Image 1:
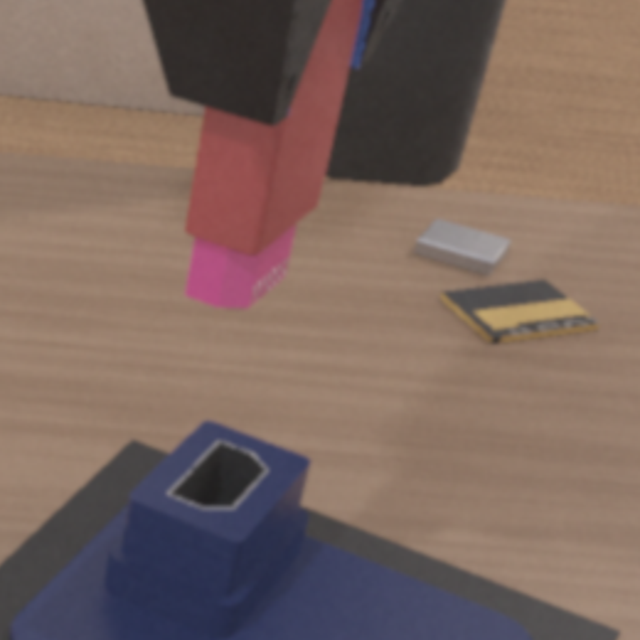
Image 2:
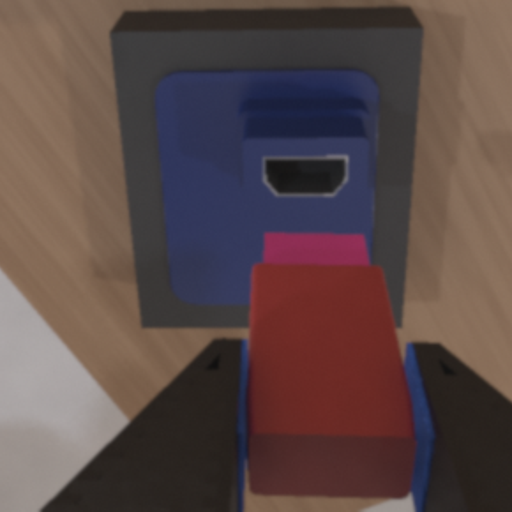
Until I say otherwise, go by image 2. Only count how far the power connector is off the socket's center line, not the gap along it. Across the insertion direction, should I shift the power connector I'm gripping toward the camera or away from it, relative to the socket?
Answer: I should shift it away from the camera.
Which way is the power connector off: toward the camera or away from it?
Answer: Toward the camera, 3.6 mm.
